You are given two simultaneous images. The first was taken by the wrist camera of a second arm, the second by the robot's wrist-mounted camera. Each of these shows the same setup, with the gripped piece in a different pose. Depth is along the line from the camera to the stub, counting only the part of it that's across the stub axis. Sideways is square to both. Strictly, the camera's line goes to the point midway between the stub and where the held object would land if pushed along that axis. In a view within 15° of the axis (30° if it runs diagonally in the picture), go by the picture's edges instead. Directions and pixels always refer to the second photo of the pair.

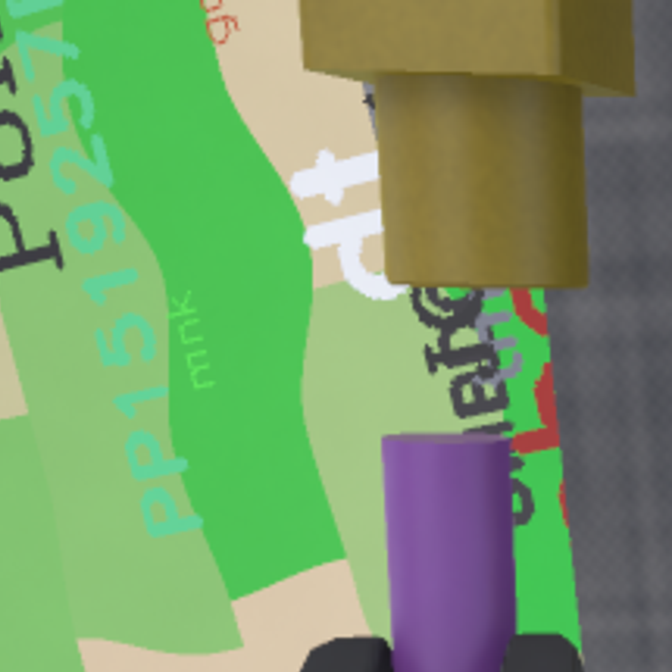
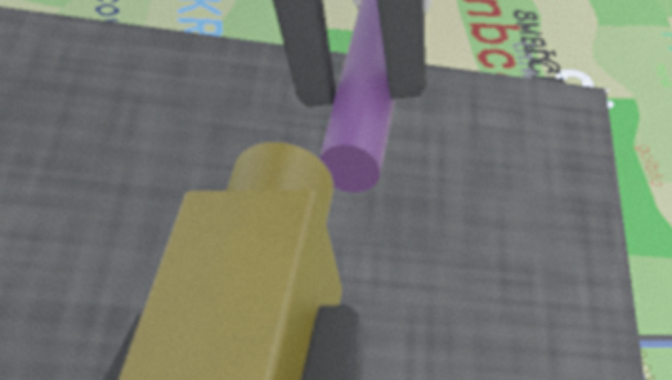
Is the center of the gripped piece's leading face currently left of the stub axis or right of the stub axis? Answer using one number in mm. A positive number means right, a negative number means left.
-8
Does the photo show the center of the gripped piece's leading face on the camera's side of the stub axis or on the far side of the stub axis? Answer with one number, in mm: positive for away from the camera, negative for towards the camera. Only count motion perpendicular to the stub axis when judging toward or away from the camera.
-4

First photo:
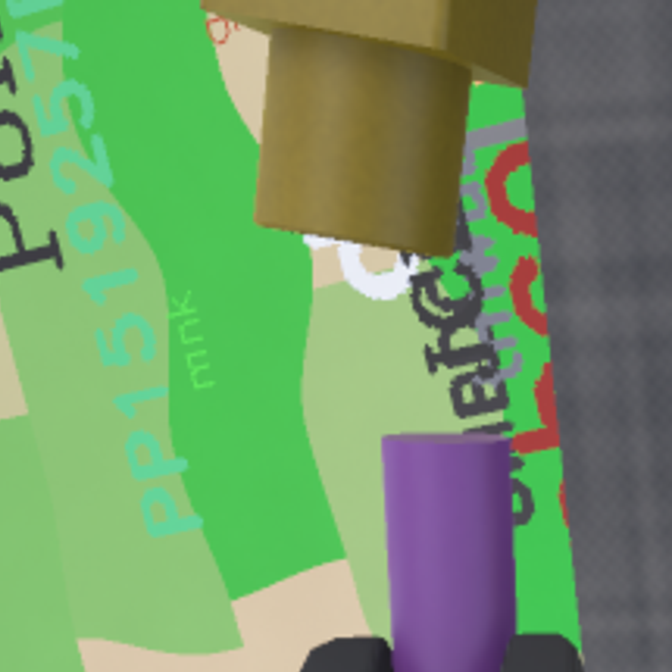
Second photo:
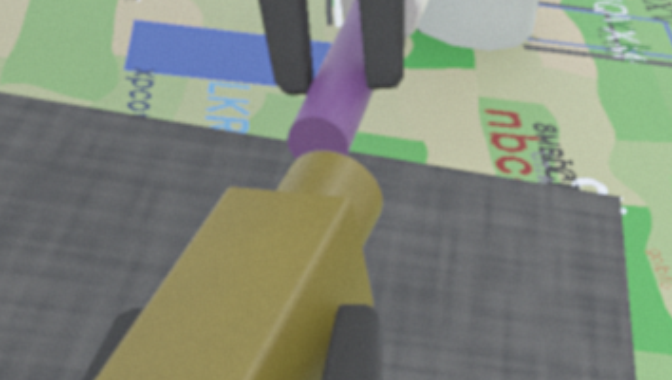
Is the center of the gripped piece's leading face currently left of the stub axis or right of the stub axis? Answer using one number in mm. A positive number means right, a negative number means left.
+5
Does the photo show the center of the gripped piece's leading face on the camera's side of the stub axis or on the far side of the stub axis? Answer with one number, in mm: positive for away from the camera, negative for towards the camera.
-3

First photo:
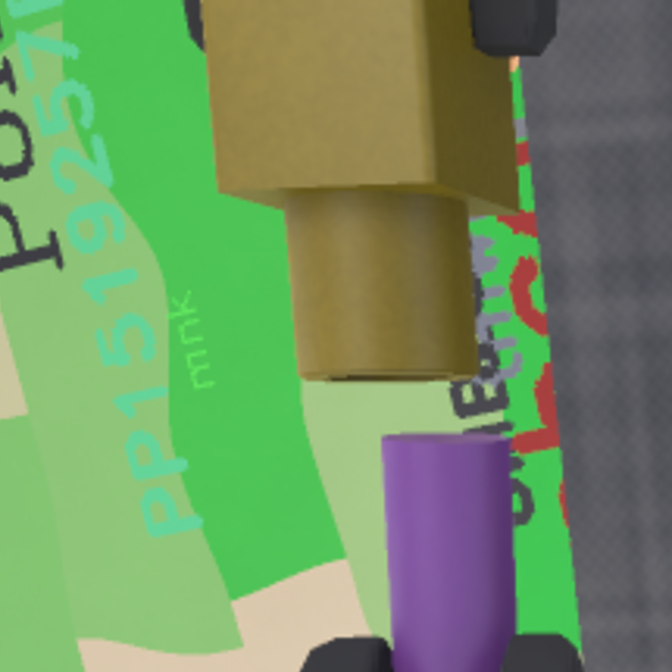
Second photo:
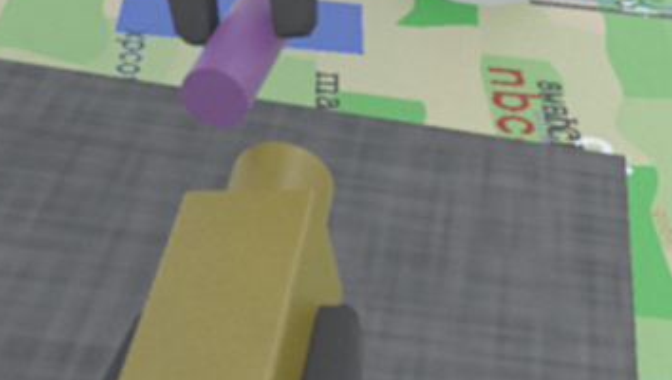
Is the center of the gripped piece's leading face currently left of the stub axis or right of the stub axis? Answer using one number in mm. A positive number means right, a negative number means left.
+12
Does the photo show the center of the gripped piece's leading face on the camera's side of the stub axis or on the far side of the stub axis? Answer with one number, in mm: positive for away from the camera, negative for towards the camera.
+4

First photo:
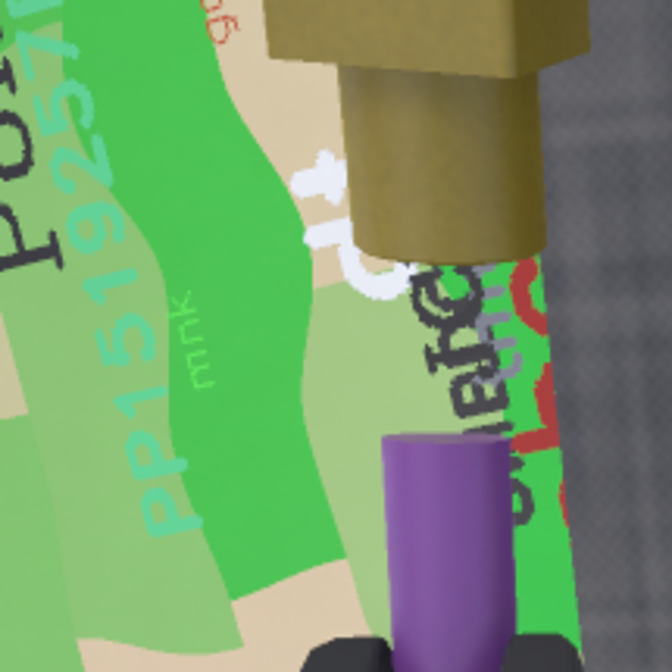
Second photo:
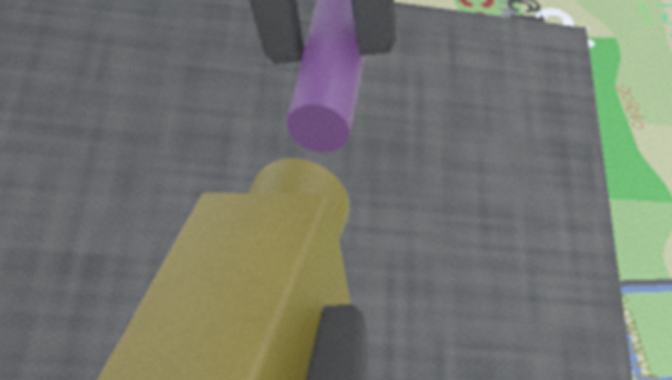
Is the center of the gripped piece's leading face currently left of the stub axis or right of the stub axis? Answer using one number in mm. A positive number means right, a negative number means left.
0
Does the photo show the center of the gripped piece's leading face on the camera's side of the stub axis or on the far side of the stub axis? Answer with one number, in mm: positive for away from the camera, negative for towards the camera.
+1

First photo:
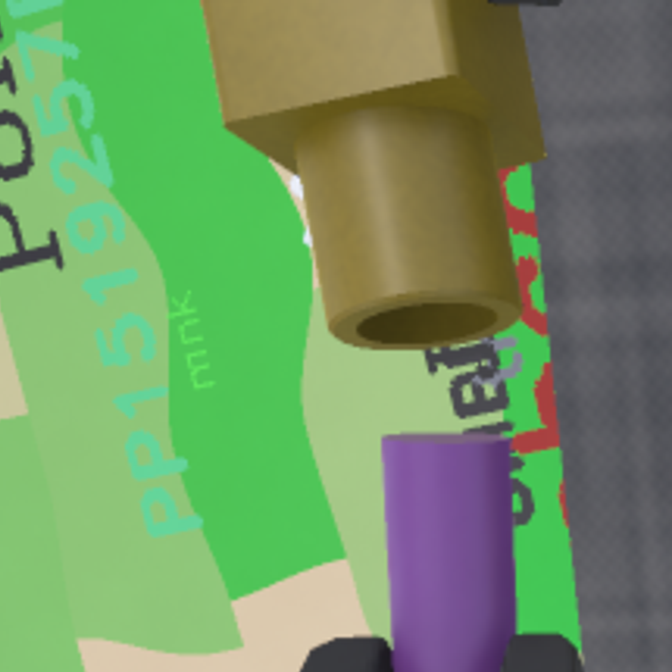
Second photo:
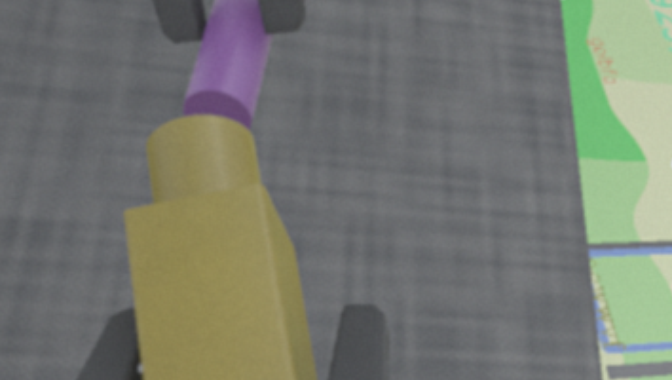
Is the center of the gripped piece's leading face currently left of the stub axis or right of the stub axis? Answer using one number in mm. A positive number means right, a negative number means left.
-1
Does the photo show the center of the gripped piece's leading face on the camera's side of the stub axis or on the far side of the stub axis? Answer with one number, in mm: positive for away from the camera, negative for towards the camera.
-2
